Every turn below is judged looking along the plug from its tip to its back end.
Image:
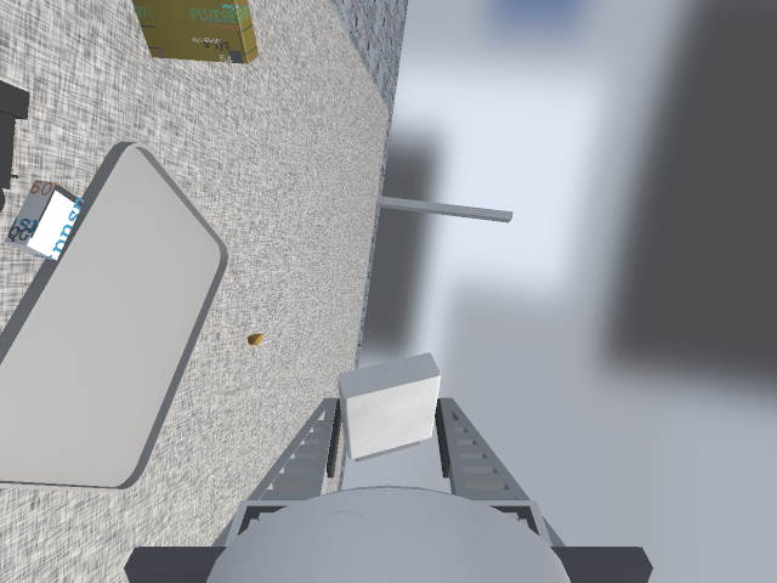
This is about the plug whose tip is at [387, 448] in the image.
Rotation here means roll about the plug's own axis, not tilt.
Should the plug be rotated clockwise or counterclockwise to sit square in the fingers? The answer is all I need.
Counterclockwise
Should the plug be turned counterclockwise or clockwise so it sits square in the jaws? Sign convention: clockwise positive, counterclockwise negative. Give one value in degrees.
-17
